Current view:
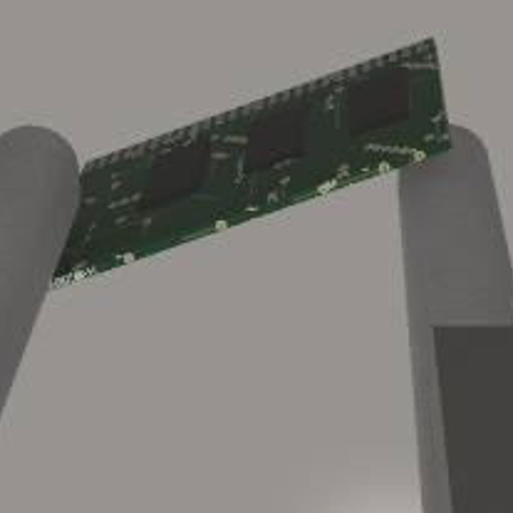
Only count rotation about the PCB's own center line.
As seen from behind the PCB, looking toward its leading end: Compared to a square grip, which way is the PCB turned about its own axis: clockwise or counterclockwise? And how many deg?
21.0 degrees counterclockwise
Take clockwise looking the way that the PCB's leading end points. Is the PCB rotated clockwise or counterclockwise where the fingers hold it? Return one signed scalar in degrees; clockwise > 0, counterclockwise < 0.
-21.0
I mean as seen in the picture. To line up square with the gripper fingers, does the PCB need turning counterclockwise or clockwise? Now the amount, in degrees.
21.0 degrees clockwise
